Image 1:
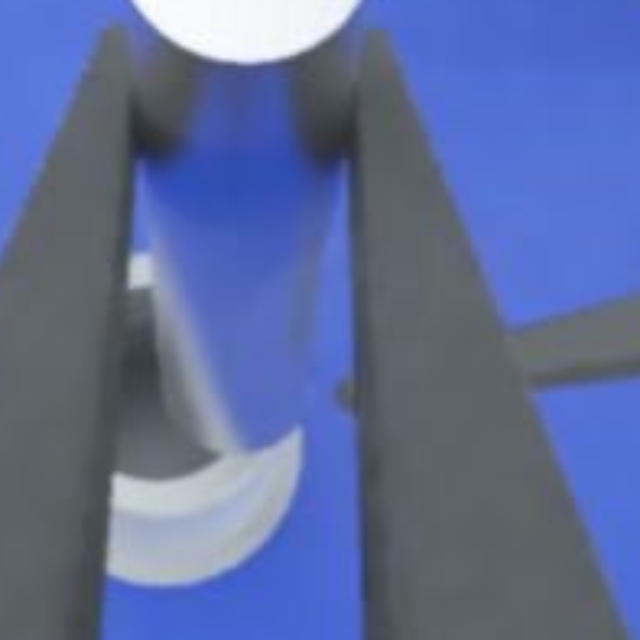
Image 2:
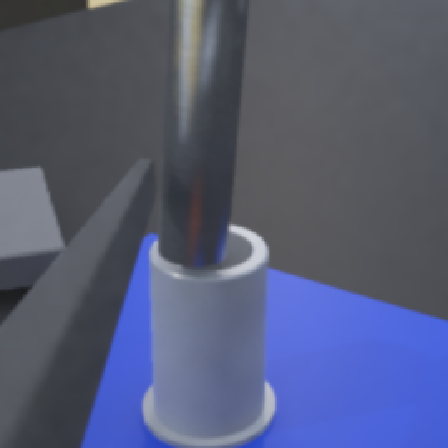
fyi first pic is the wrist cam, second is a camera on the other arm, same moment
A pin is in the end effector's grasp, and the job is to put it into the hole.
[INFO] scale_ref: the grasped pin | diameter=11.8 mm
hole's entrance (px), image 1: (156, 381)
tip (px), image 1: (237, 378)
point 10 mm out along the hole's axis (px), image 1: (153, 359)
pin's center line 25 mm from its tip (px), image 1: (239, 288)
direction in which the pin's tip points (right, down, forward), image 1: [0.02, 0.41, 0.91]
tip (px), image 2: (192, 249)
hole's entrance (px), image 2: (209, 249)
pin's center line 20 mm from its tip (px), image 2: (200, 140)
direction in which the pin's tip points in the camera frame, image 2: [-0.11, 0.92, 0.37]
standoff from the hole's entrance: 3.1 mm
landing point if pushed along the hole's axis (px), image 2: (192, 265)
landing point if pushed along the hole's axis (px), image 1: (237, 385)

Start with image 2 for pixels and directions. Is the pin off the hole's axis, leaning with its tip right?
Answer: no

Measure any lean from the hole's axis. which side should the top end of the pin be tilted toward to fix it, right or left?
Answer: left

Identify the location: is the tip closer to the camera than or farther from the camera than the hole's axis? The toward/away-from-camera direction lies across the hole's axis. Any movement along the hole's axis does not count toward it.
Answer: closer

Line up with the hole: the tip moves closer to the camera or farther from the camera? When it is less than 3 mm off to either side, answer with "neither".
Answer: farther

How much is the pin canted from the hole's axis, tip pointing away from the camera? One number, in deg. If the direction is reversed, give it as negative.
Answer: 1

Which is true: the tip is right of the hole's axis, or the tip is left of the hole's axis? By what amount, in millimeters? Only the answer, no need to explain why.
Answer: 2.8 mm left

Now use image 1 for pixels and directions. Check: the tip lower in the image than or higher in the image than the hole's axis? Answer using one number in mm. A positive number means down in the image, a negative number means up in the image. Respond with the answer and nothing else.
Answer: 0.3
